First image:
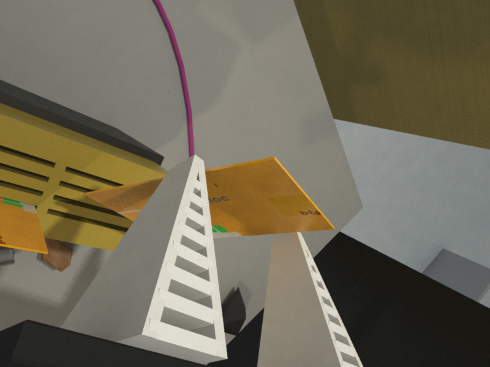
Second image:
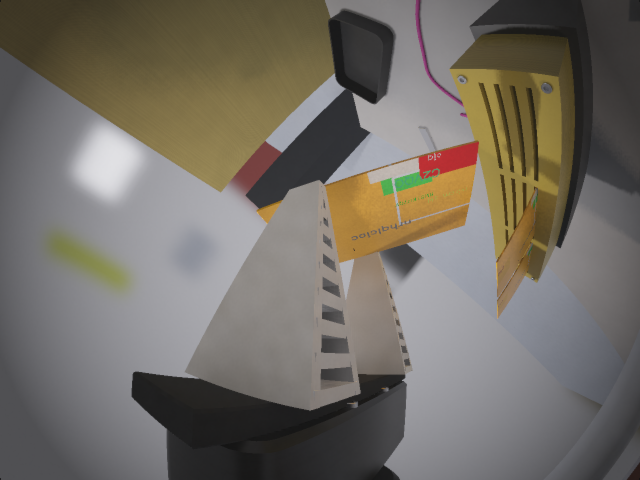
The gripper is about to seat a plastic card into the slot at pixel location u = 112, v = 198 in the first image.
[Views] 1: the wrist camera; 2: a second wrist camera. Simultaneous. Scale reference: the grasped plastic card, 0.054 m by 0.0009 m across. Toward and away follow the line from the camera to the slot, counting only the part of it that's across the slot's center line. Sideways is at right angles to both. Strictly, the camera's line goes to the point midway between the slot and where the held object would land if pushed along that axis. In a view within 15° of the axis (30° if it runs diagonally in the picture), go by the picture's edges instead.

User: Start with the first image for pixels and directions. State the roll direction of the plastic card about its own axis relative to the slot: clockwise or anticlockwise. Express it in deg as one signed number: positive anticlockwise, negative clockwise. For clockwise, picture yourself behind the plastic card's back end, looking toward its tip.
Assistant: -12
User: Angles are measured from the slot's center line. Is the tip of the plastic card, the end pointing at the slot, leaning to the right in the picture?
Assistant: No
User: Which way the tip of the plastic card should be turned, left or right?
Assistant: It should be turned to the right.
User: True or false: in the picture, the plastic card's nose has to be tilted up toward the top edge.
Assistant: True
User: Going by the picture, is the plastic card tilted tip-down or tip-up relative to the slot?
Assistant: tip-down
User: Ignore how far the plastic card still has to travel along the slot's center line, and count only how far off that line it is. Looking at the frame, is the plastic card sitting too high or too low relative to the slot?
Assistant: Too high
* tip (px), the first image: (132, 219)
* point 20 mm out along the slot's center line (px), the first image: (122, 210)
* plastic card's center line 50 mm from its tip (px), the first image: (222, 209)
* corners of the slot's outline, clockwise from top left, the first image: (60, 180), (157, 209), (156, 213), (58, 185)
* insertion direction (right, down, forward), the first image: [-0.55, -0.29, 0.79]
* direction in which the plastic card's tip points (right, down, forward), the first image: [-0.86, 0.13, 0.50]
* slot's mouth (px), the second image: (507, 133)
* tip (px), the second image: (471, 190)
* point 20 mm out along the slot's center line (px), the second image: (492, 158)
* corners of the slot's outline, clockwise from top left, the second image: (493, 83), (498, 84), (514, 173), (510, 171)
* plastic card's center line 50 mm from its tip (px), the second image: (365, 222)
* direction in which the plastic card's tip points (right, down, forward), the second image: [0.93, -0.28, -0.23]
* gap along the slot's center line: 39.3 mm
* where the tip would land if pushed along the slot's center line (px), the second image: (504, 135)
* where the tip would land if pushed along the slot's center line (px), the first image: (110, 193)
